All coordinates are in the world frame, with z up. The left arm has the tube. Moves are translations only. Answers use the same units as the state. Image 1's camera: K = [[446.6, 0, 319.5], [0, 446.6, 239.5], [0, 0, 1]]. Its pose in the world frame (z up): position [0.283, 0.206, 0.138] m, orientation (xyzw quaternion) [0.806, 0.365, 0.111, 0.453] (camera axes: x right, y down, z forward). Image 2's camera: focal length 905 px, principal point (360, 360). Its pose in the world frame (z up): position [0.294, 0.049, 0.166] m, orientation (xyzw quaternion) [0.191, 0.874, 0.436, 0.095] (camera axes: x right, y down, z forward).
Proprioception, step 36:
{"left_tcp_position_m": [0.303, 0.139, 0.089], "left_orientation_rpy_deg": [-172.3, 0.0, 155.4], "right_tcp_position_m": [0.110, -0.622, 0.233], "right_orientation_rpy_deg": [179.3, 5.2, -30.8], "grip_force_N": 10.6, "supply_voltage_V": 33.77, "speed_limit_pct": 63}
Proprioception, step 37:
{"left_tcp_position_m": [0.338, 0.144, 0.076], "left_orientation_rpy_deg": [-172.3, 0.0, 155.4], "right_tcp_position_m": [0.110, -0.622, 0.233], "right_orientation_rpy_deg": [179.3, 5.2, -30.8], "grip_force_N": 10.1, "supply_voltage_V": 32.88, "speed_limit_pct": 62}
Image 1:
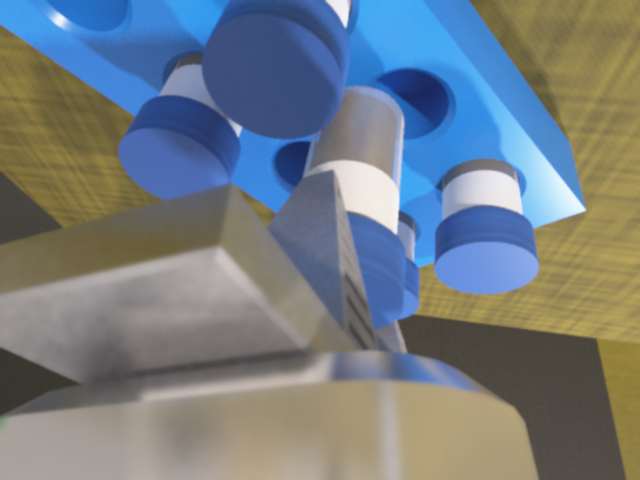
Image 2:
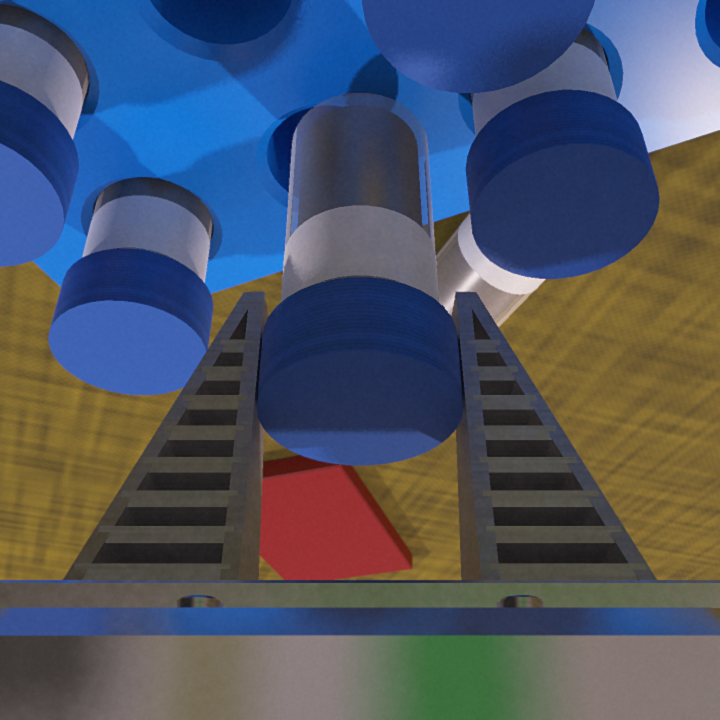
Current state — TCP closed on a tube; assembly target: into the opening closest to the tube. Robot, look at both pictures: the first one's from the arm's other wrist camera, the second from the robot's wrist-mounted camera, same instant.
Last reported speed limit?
62%

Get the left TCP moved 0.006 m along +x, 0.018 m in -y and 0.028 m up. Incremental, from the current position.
[0.006, -0.018, 0.028]

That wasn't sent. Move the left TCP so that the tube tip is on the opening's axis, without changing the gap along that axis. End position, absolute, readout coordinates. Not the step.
[0.348, 0.151, 0.076]
